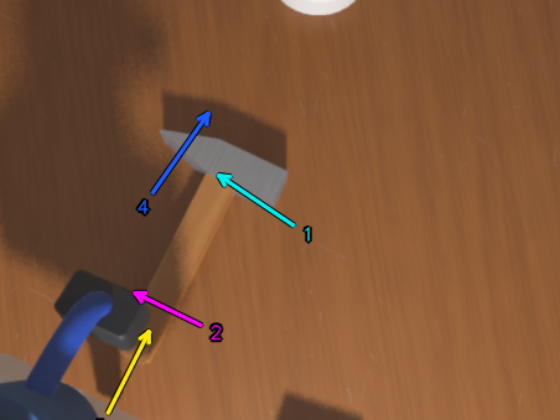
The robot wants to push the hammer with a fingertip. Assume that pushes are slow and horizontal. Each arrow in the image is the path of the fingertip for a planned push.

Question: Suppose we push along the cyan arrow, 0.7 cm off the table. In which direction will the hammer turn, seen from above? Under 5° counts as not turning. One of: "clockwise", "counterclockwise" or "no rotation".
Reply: no rotation
